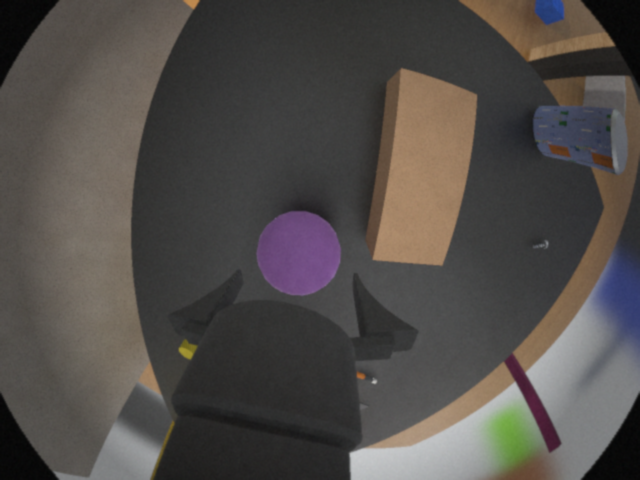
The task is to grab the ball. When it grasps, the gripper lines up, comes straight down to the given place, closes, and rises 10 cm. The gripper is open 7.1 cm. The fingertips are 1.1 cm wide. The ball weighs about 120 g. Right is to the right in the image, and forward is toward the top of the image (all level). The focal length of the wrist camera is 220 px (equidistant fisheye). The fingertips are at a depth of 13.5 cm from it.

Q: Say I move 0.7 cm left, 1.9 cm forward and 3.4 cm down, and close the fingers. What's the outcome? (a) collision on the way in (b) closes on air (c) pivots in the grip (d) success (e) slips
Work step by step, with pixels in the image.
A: Open fingertips: (245, 230) and (340, 231)
Their height above the table: 5.6 cm
Way in: clear.
The fingers overlap it by 0.8 cm from their tips.
They meet a corner or a slope.
That's too steep for friction to hold.
Answer: e
